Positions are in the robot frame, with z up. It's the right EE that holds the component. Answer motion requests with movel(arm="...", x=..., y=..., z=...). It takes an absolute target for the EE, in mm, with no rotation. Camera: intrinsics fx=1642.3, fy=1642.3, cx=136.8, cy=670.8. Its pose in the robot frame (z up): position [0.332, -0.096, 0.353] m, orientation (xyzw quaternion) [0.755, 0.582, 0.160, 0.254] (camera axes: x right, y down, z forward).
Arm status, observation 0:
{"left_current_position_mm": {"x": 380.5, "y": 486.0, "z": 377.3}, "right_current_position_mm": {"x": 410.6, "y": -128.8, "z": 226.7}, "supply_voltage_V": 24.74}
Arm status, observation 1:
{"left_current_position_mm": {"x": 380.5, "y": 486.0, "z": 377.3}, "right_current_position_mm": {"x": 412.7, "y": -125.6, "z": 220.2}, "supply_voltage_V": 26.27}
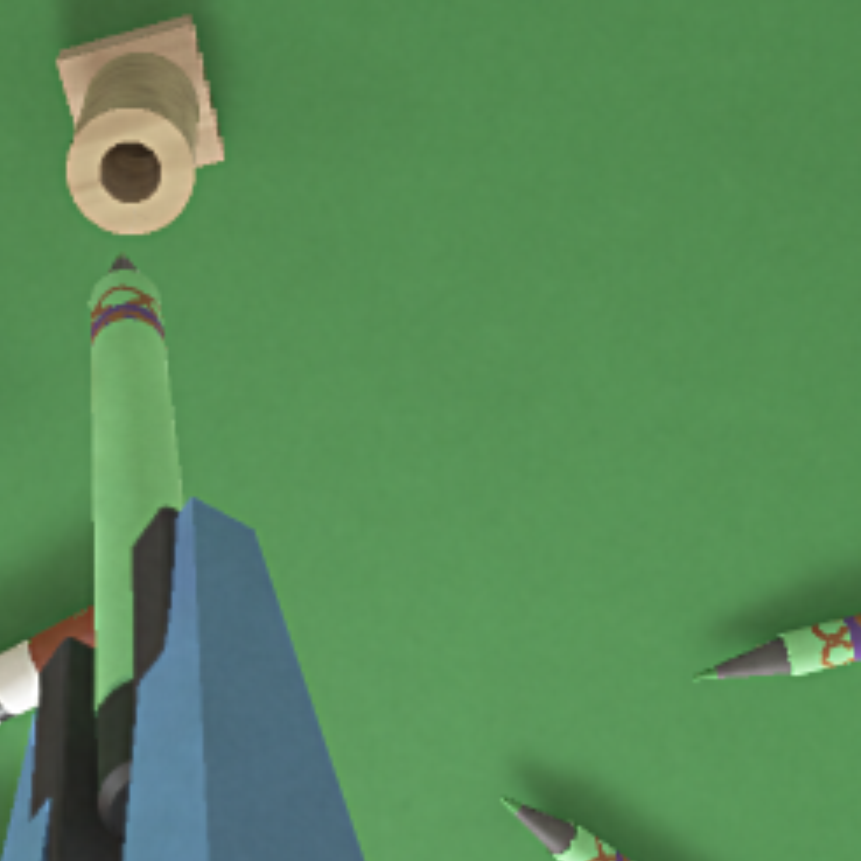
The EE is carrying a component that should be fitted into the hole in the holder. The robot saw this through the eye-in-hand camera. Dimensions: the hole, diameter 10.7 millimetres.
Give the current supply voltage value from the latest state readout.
26.27 V
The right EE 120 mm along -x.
movel(arm="right", x=292.7, y=-125.6, z=220.2)
